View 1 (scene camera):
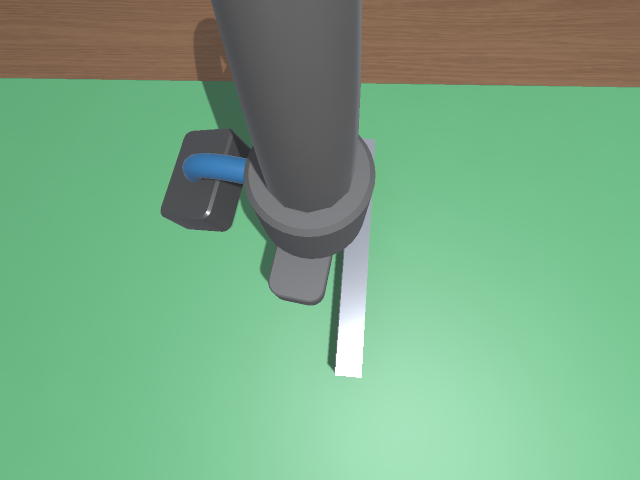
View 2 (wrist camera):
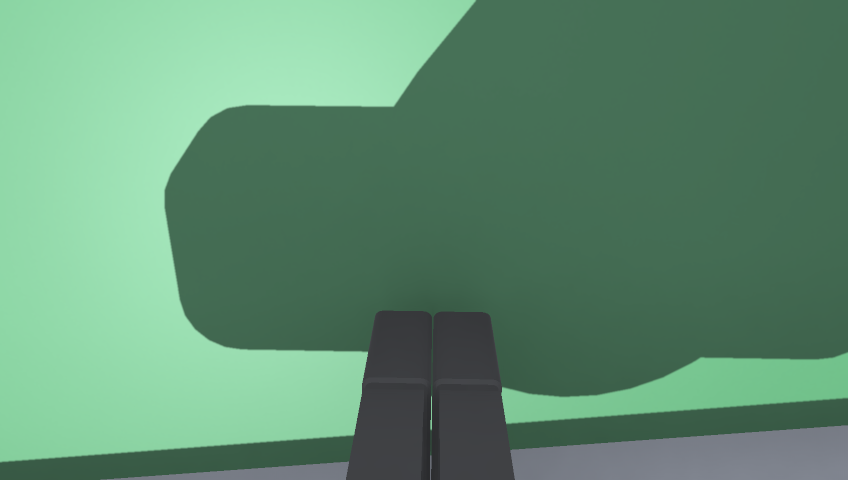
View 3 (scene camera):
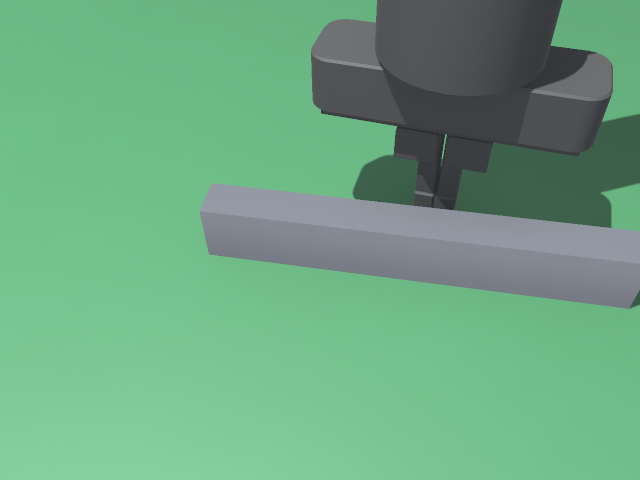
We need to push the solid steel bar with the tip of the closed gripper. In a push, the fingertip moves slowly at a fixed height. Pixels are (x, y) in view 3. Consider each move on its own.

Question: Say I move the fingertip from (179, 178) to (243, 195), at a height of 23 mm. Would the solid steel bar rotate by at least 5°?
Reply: No

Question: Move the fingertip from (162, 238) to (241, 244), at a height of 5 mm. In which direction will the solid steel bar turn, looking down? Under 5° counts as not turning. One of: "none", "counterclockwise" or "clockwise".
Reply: none

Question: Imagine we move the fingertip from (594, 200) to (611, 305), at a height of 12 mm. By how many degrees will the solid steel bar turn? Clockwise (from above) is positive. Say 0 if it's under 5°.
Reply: 19

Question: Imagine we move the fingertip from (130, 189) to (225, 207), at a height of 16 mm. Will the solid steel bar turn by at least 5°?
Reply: No.
